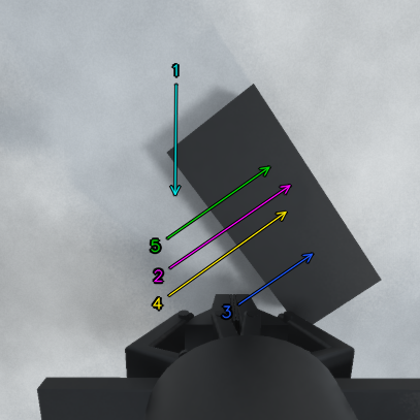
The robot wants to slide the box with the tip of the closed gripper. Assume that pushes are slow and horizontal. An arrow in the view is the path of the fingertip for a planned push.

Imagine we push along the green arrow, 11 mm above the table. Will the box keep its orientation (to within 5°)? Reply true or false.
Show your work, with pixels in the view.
The push goes from [167, 238] to [269, 167].
In the view, it goes mostly right.
The center of mass is at [274, 215].
The push's line passes above the center of mass.
Pushing right, above the center of mass, turns it clockwise.
Answer: false
